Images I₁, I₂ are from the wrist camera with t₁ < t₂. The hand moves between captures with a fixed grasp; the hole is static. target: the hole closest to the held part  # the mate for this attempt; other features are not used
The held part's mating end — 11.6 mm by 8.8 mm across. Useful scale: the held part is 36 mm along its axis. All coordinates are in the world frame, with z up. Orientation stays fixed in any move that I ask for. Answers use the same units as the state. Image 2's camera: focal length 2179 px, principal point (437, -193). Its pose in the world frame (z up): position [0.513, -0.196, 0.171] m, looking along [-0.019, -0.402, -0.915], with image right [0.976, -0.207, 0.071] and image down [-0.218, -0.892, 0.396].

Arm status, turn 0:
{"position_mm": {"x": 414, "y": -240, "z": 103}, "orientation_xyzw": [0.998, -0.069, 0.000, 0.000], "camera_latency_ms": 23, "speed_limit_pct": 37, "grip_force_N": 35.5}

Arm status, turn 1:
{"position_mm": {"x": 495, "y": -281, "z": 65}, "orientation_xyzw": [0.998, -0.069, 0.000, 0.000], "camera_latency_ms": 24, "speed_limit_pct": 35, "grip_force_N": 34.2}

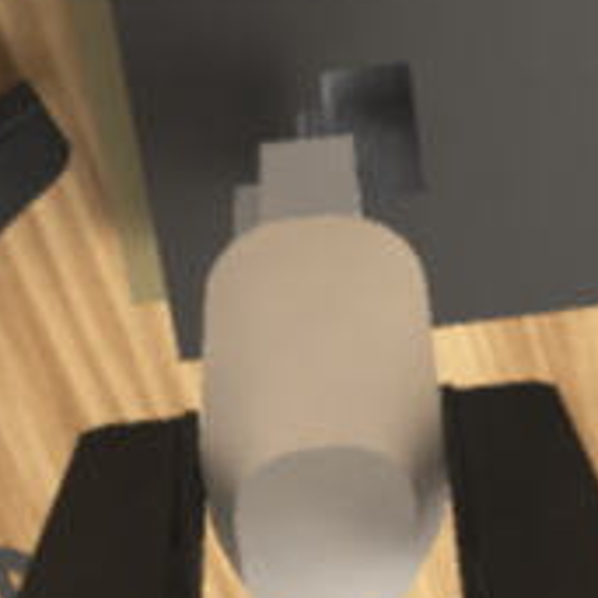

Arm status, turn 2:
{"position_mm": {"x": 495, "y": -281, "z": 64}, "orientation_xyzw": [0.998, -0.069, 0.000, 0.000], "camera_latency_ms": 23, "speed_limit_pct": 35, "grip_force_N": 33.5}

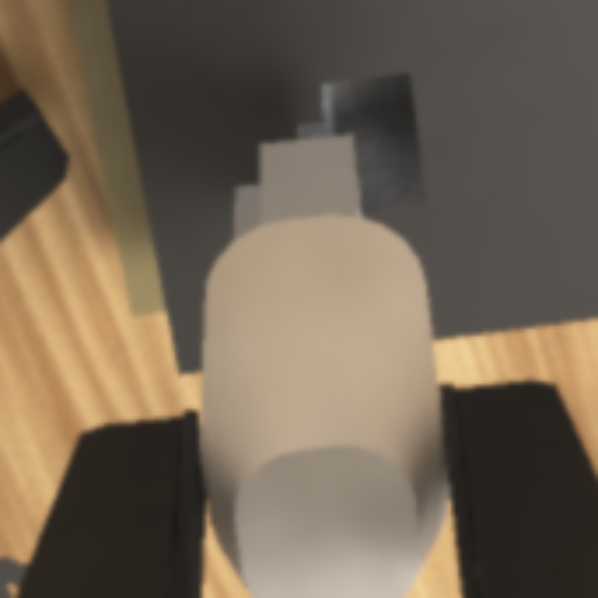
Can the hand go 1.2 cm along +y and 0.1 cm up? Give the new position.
{"x": 495, "y": -269, "z": 65}
